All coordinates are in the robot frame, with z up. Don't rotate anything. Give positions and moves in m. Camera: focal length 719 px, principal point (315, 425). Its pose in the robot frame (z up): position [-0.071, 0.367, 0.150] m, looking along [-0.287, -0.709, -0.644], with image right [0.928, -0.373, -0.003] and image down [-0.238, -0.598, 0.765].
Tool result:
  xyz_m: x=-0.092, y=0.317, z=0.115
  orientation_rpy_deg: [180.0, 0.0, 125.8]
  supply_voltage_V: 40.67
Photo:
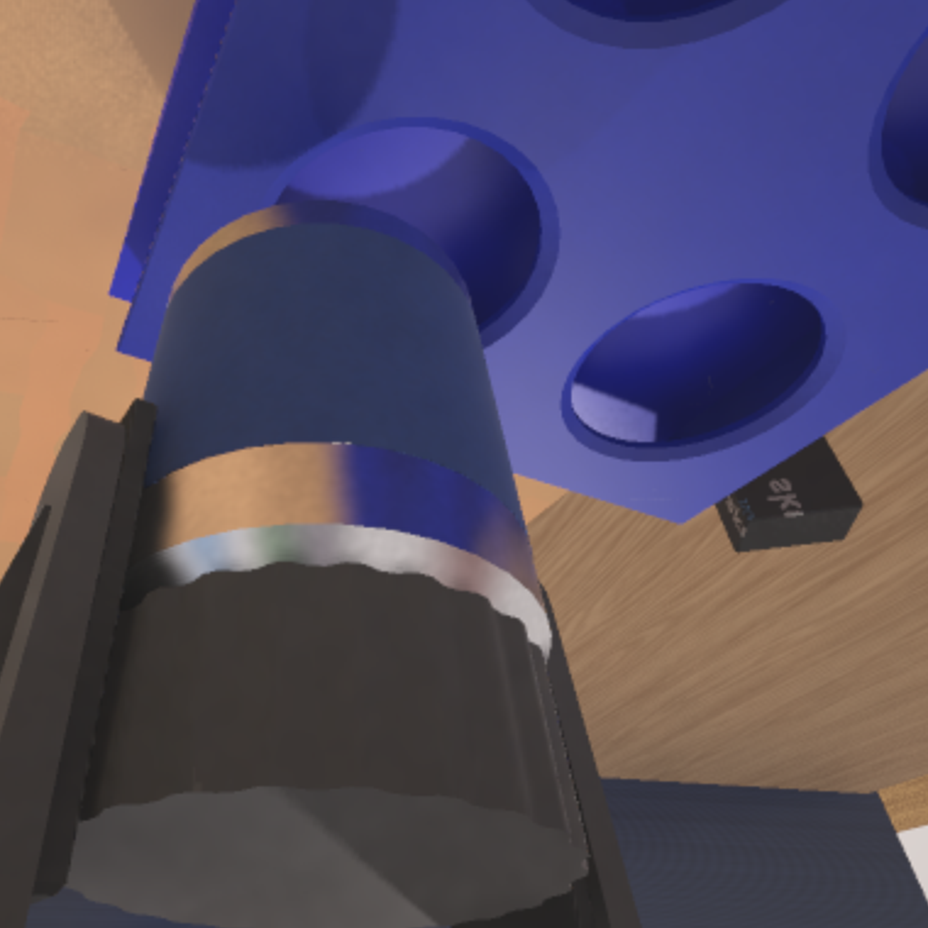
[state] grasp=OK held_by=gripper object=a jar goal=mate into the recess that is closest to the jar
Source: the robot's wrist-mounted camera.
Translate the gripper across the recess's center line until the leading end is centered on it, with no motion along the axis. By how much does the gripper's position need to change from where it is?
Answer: x=0.009, y=-0.007, z=0.000
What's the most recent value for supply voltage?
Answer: 40.67 V
